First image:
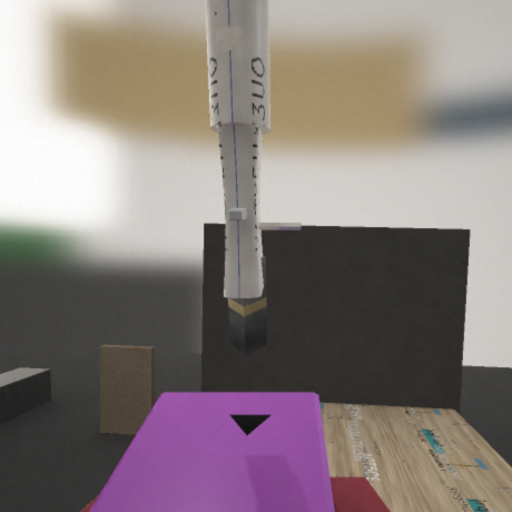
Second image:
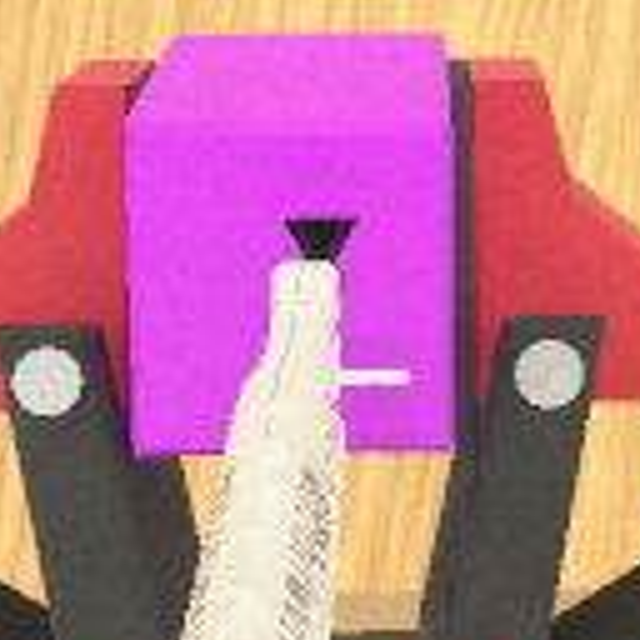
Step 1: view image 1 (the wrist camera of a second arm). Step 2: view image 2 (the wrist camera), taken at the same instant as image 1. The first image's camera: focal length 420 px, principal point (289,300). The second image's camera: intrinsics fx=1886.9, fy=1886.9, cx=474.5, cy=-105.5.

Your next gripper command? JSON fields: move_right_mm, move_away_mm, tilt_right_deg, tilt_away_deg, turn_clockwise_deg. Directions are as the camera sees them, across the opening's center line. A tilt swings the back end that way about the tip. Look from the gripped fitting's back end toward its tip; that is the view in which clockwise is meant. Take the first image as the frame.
{"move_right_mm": 0.0, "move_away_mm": 0.0, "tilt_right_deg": 0, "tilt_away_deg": 0, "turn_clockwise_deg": 0}
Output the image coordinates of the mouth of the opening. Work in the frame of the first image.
(249,421)
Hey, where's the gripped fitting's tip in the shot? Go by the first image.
(247,348)
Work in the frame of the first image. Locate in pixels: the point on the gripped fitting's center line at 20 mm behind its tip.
(241,145)
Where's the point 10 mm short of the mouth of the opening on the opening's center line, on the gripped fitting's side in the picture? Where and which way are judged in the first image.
(247,335)
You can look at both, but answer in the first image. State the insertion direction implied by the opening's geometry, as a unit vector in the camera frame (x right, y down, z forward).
[0.00, 0.96, 0.26]
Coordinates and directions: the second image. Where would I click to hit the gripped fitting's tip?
(313,289)
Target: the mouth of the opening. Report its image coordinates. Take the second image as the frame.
(320,240)
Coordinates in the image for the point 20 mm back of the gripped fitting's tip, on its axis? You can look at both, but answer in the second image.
(289,441)
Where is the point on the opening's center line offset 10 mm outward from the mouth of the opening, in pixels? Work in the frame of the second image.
(311,298)
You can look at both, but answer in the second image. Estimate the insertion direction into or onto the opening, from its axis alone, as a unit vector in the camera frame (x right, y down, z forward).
[-0.03, -0.15, 0.99]
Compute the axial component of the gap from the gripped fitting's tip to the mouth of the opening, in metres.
0.009
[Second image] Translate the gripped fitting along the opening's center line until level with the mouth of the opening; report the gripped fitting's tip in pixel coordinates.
(320,240)
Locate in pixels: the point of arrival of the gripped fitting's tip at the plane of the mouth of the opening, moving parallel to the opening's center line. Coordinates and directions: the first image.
(249,421)
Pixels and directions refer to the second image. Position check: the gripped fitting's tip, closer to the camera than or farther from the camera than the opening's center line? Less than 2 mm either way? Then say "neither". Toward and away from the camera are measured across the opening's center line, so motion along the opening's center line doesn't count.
neither
